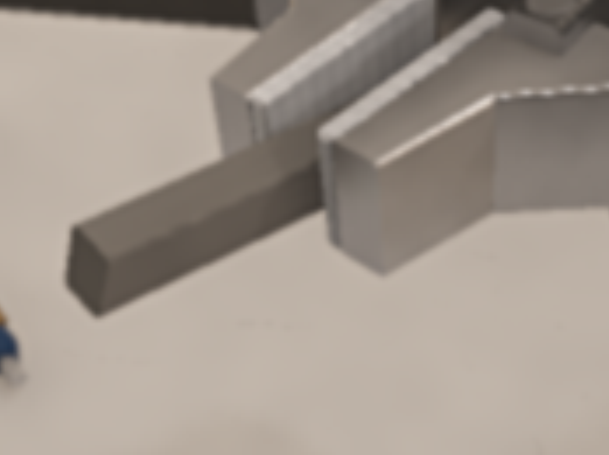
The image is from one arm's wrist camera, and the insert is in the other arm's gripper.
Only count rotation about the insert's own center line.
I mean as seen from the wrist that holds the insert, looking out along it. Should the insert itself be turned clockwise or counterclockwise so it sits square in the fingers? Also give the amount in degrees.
Clockwise, 14 degrees
